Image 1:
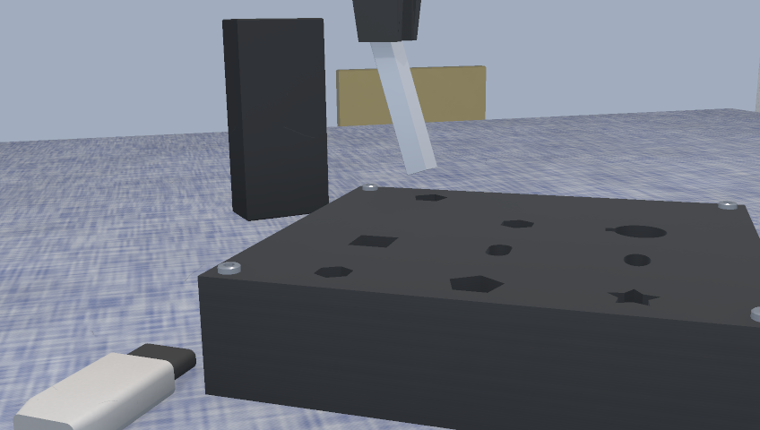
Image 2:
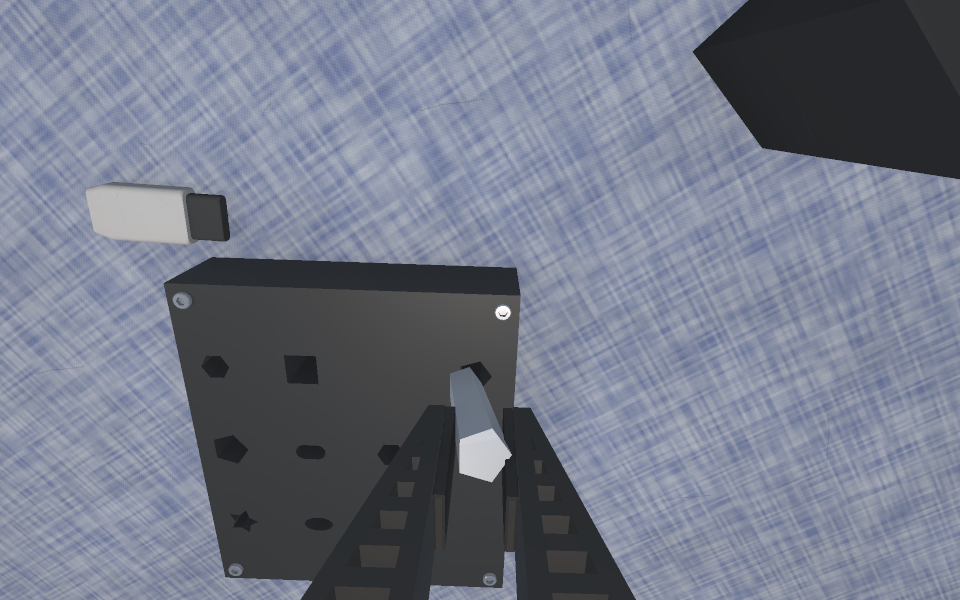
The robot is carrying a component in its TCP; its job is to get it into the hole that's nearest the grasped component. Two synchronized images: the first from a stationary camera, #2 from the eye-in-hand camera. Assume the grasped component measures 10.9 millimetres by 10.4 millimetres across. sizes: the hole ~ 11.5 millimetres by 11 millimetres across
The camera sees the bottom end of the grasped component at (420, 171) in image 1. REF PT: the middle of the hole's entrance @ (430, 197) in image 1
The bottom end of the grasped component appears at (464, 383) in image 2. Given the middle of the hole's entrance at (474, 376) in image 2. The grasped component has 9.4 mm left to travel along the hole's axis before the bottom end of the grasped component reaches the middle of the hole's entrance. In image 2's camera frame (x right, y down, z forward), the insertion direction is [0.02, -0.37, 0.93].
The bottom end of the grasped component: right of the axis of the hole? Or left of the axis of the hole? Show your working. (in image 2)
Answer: Tip at (464, 383), hole at (474, 376)
Gap along the axis ≈ 9.4 mm
Pushed straight in, it lands at (465, 369)
Its miss has a component of 9.4 px left
Scale that way ≈ 2.92 px/mm
Offset = 9.4 / 2.92 = 3.2 mm
Answer: Left
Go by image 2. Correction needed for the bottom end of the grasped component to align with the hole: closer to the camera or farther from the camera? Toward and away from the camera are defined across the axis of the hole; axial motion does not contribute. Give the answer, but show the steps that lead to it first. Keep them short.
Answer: Image 2: tip at (464, 383), hole at (474, 376)
Image 1: tip at (420, 171), hole at (430, 197)
Let g be the gap along the axis, d the offset away from image 2's camera, and s the offset to the right in image 2
s ≈ -3.2 mm
In image 2 it looks 2.6 mm out along the axis: 0.49 g + 0.87 d + 0.02 s = 2.6
In image 1 it looks 8.7 mm out along the axis: 0.98 g - 0.06 d + 0.2 s = 8.7
Solving: g = 9.4 mm, d = -2.2 mm
Answer: Farther
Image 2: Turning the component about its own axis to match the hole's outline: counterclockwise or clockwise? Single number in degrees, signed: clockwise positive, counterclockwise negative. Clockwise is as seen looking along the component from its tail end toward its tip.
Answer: 1
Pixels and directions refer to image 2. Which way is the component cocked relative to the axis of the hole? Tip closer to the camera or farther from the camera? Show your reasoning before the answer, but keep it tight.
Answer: If it were straight, the component would be seen about 30° from end-on
It's seen about 13° from end-on
Its tail end leans 30 - 13 = 17° closer to the camera, so its tip points farther from the camera
Answer: Farther
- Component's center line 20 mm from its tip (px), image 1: (404, 113)
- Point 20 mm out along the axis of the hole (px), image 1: (430, 138)
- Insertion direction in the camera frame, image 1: [0.01, 0.97, 0.23]
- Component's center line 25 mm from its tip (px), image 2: (469, 403)
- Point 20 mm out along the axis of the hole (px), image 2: (472, 408)
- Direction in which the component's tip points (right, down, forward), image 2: [-0.09, -0.07, 0.99]
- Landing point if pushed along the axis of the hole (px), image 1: (420, 199)
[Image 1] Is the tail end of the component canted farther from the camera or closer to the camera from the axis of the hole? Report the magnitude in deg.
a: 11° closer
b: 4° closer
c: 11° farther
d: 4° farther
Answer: c
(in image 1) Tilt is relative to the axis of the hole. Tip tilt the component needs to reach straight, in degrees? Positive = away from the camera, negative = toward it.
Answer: +11°
